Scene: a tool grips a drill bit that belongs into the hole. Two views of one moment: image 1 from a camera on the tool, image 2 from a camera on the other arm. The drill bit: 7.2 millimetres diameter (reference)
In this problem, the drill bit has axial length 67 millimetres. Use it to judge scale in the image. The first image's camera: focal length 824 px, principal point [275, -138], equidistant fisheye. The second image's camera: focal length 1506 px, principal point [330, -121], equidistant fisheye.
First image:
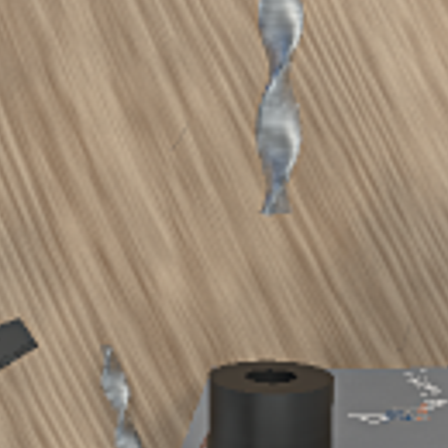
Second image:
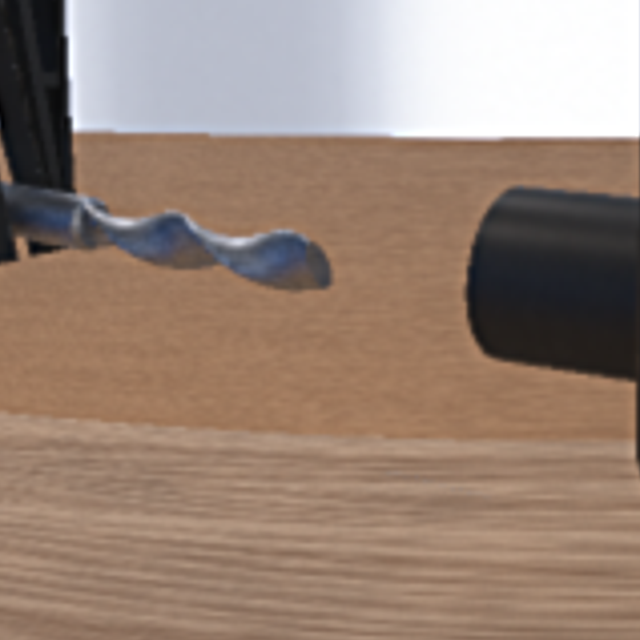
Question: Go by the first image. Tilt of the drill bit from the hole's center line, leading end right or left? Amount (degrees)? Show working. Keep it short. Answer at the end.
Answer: Leading end at [276, 213]
30 mm back along its center line: [281, 20]
If it were straight, that would be at [280, 20]
The difference has a component of 0.8 px right
At about 6.43 px/mm, that's 0.8 / 6.43 = 0.1 mm
Its rear end leans asin(0.1 / 30) = 0° that way
=> 0°
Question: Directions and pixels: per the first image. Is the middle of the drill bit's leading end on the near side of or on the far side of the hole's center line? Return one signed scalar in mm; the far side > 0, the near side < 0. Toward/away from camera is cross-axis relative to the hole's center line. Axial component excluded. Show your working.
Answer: The first image: leading end at [276, 213], hole at [271, 376]
The second image: leading end at [319, 265], hole at [512, 273]
Let g be the gap along the axis, d the offset away from the first image's camera, and s the offset to the right in the first image
s ≈ 0.2 mm
In the first image it looks 25.2 mm out along the axis: 0.96 g + 0.28 d = 25.2
In the second image it looks 2.2 mm across the axis (down is positive): 0.96 d - 0.27 s = 2.2
Solving: g = 25.6 mm, d = 2.3 mm
=> +2.3
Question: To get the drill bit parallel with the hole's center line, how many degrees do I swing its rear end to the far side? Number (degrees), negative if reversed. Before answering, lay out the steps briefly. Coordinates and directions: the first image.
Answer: If it were straight, the drill bit would be seen about 85° from end-on
It's seen about 85° from end-on
Its rear end leans 85 - 85 = 0°
=> 0
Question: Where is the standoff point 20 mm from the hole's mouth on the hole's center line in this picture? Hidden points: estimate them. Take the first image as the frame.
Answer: [274, 250]
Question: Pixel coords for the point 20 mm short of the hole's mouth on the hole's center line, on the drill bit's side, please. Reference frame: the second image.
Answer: [357, 251]
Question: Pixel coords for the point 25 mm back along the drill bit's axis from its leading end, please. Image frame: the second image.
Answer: [160, 237]
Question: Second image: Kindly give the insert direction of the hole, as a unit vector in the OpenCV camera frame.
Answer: [0.80, -0.02, -0.60]
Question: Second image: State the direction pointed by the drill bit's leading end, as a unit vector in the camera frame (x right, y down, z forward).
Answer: [0.80, -0.02, -0.60]
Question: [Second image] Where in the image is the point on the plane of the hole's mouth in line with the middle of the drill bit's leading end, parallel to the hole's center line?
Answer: [512, 294]
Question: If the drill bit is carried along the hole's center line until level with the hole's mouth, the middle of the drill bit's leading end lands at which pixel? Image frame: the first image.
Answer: [272, 372]
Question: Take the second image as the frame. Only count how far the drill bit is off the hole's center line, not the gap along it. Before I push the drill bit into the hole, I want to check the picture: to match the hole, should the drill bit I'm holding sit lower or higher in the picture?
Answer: higher
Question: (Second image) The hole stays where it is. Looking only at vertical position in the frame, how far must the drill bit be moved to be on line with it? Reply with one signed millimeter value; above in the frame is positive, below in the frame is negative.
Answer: +2.2 mm
